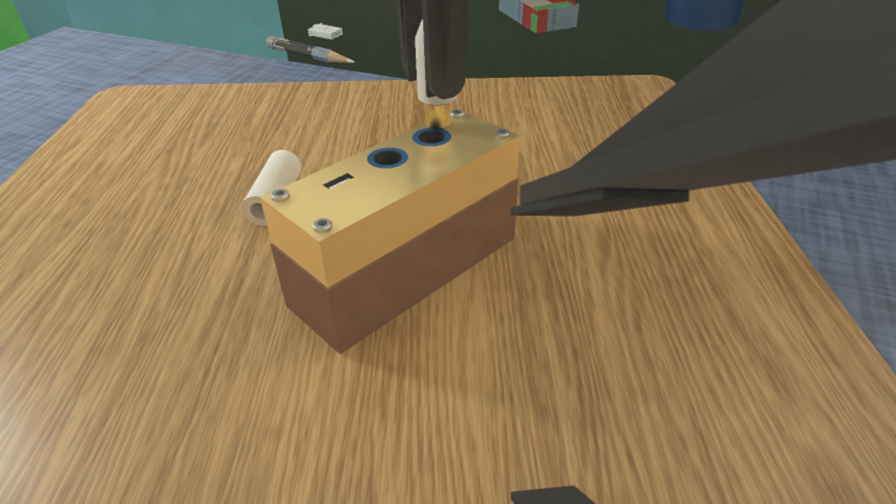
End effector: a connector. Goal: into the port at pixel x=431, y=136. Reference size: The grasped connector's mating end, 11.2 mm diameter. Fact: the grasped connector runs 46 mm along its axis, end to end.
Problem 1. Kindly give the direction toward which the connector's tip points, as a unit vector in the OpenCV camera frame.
[0.01, 0.77, 0.64]

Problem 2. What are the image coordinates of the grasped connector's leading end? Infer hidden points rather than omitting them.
[437, 125]

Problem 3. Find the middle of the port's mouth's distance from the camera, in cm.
26.5 cm

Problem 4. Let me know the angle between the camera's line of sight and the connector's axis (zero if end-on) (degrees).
62°

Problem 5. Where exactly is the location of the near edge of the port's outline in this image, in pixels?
[431, 143]

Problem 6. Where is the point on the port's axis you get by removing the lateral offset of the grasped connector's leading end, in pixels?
[431, 136]

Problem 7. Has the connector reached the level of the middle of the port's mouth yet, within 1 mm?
yes

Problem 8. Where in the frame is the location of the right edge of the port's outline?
[445, 136]

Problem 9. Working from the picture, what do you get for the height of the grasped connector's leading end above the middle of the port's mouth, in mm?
0.2 mm

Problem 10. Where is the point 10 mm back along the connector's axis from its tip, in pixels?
[437, 104]

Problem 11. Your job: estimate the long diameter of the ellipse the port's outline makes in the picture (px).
27 px

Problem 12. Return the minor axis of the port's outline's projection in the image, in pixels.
13 px

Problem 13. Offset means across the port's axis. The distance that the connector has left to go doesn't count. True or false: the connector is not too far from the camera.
False

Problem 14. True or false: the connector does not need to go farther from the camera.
True

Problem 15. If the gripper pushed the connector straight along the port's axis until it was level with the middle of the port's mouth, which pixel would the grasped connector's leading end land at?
[438, 126]

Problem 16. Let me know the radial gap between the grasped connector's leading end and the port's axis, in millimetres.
10.2 mm
